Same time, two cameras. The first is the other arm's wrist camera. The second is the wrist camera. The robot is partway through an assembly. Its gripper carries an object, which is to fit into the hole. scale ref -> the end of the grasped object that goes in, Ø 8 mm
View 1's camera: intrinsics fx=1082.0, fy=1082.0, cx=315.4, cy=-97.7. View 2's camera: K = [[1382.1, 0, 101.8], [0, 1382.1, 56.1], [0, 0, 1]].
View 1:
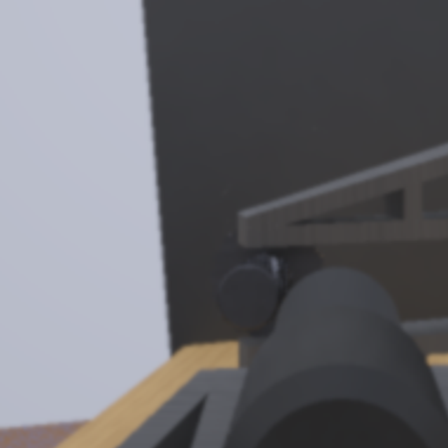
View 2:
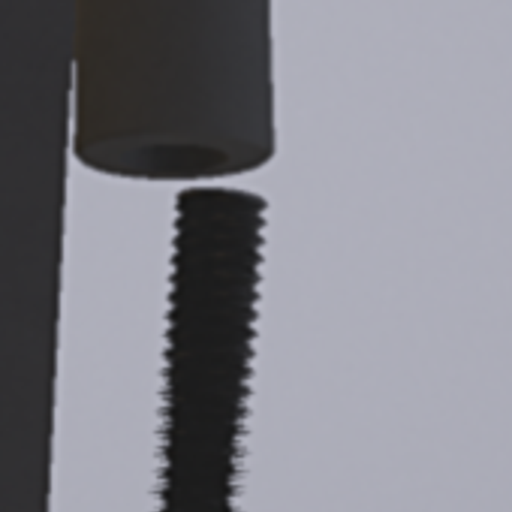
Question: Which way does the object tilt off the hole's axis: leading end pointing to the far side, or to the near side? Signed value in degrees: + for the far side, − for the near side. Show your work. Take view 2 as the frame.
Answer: If it were straight, the object would be seen about 77° from end-on
It's seen about 78° from end-on
Its back end leans 78 - 77 = 1° to the far side, so its leading end points to the near side
Answer: -1

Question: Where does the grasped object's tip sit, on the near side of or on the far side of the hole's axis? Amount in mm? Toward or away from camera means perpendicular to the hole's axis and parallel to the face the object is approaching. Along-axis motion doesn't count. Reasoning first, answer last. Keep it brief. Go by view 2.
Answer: Leading end at (221, 196), hole at (173, 158)
Gap along the axis ≈ 0.5 mm
Pushed straight in, it lands at (221, 191)
Its miss has a component of 33.4 px to the far side
Scale that way ≈ 2.96 px/mm
Offset = 33.4 / 2.96 = 11.3 mm
Answer: far side, 11.3 mm

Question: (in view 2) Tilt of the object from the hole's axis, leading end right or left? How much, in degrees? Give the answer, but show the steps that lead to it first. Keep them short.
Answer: Leading end at (221, 196)
20 mm back along its center line: (201, 444)
If it were straight, that would be at (226, 446)
The difference has a component of 25.4 px left
At about 12.74 px/mm, that's 25.4 / 12.74 = 2.0 mm
Its back end leans asin(2.0 / 20) = 6° that way, so its leading end points right
Answer: right, 6 deg

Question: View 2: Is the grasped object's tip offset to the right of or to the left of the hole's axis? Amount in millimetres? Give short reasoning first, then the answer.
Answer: Leading end at (221, 196), hole at (173, 158)
Gap along the axis ≈ 0.5 mm
Pushed straight in, it lands at (221, 191)
Its miss has a component of 47.2 px right
Scale that way ≈ 12.59 px/mm
Offset = 47.2 / 12.59 = 3.7 mm
Answer: right, 3.7 mm
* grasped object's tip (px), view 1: (248, 297)
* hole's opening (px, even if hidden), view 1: (338, 332)
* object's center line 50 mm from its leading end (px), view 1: (268, 276)
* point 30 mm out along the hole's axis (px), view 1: (337, 290)
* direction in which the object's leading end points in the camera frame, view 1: [-0.01, -0.28, -0.96]
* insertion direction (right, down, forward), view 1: [-0.02, -0.18, -0.98]
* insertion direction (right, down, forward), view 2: [0.01, -0.95, 0.32]
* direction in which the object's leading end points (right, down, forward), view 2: [0.11, -0.95, 0.31]
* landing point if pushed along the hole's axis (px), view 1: (247, 298)
